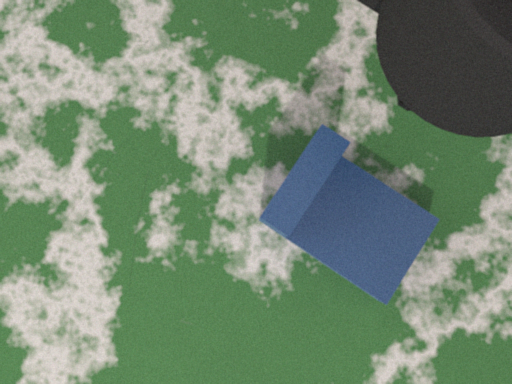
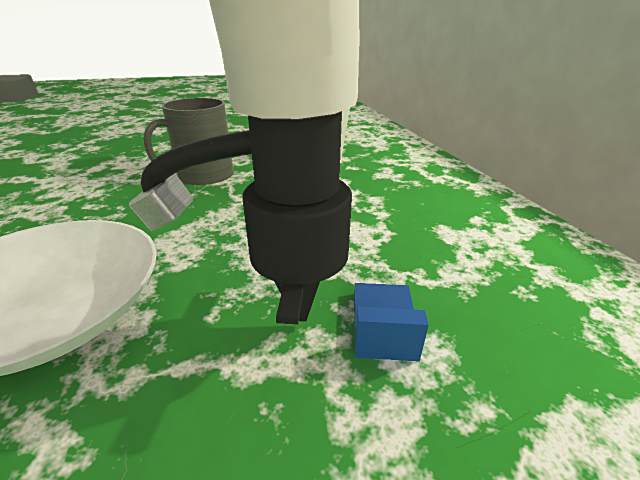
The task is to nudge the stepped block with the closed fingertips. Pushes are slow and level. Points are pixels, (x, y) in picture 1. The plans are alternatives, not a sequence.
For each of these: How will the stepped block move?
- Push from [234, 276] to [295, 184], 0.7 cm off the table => It slides, and turns clockwise by about 35° (seen from above).
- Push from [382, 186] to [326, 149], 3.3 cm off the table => It slides, and turns counterclockwise by about 10° (seen from above).
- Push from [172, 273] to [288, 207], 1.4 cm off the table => It slides, and turns clockwise by about 15° (seen from above).
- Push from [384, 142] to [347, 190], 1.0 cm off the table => It slides along with almost no turn.
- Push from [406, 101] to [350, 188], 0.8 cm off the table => It slides along with almost no turn.
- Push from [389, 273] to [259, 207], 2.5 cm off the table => It slides, and turns clockwise by about 15° (seen from above).
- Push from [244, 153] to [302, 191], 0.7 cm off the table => It slides along with almost no turn.
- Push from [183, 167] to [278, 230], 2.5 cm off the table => It slides, and turns counterclockwise by about 15° (seen from above).
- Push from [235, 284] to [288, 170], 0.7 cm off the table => It slides, and turns clockwise by about 45° (seen from above).
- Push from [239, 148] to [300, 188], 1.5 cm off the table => It slides along with almost no turn.
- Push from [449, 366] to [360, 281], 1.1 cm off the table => It slides, and turns clockwise by about 5° (seen from above).
